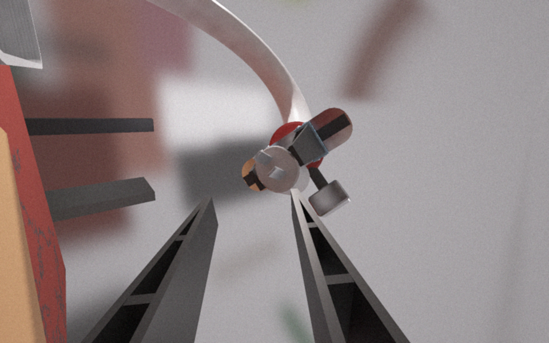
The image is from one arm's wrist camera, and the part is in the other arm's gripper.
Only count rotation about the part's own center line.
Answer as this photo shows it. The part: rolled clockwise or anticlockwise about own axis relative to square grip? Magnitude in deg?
anticlockwise, 15 degrees

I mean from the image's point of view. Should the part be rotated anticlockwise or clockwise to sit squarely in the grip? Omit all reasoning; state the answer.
clockwise

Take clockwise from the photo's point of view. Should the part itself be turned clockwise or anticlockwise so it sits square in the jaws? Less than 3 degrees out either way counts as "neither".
clockwise
